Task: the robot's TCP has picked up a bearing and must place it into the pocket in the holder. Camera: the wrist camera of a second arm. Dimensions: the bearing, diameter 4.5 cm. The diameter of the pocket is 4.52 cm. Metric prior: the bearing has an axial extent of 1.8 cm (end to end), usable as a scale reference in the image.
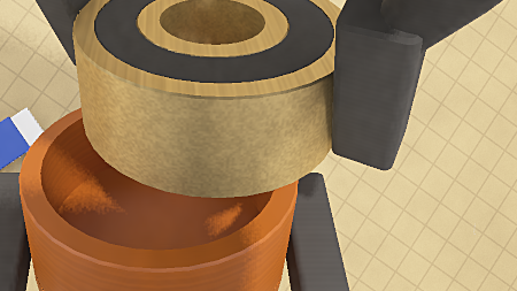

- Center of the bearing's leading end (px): (207, 107)
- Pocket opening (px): (158, 160)
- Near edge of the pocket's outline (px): (150, 249)
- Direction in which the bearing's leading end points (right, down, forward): [0.01, 0.83, 0.56]
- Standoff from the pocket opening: 12.4 mm
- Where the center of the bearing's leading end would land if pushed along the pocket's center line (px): (204, 161)
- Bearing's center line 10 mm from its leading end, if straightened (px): (210, 58)
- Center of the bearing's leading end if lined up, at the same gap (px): (158, 106)

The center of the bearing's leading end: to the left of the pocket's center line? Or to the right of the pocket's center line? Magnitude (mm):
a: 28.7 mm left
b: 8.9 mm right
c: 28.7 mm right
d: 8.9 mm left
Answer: b

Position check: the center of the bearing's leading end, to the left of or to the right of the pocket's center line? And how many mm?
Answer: 8.9 mm right

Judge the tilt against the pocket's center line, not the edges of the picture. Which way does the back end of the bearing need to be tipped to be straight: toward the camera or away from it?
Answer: The back end needs to be tipped away from the camera.

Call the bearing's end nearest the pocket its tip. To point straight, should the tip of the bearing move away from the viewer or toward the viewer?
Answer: toward

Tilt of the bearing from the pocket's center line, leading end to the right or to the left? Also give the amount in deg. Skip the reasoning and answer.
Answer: 0°
